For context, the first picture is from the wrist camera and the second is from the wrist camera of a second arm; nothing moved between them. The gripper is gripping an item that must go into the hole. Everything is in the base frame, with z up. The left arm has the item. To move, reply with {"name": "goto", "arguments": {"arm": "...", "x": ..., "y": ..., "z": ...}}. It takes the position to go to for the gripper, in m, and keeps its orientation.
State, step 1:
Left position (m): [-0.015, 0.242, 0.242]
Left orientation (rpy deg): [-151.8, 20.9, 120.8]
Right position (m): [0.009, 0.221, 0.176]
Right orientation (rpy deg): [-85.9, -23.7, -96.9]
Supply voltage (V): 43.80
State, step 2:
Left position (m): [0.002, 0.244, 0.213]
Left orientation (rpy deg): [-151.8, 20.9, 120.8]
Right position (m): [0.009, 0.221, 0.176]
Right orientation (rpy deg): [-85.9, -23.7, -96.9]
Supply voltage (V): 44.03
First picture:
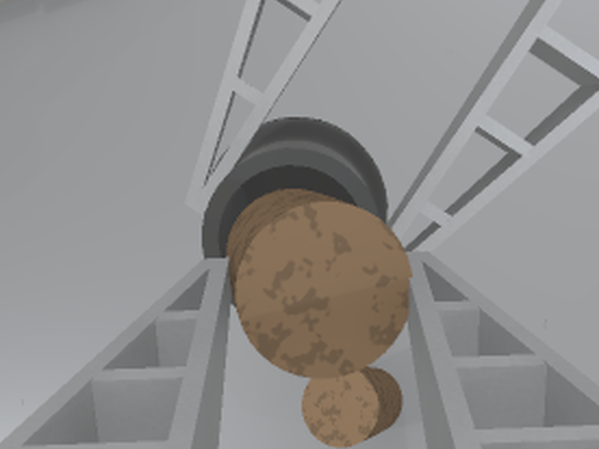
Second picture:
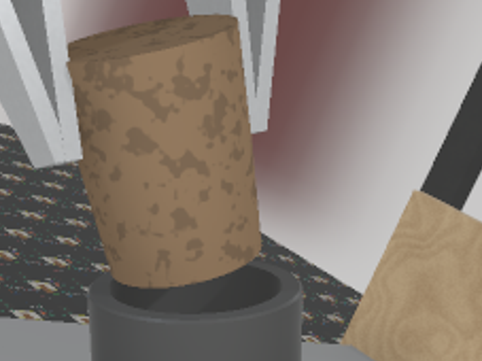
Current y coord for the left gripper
0.244 m
